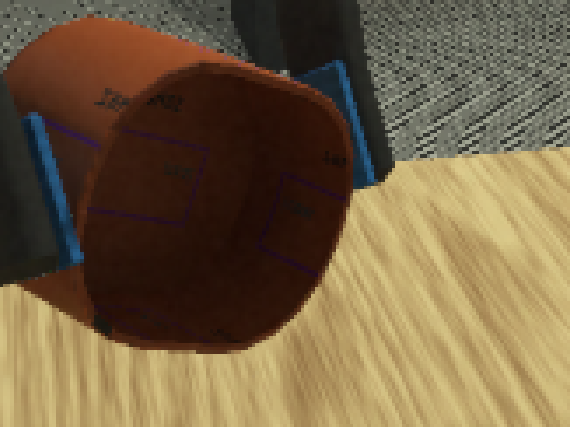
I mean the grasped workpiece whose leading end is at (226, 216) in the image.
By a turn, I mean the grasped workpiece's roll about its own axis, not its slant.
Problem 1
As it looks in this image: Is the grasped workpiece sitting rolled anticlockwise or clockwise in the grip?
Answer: clockwise
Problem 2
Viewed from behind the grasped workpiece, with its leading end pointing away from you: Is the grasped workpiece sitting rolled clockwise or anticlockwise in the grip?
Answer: anticlockwise
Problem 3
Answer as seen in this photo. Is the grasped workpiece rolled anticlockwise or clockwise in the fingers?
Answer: clockwise
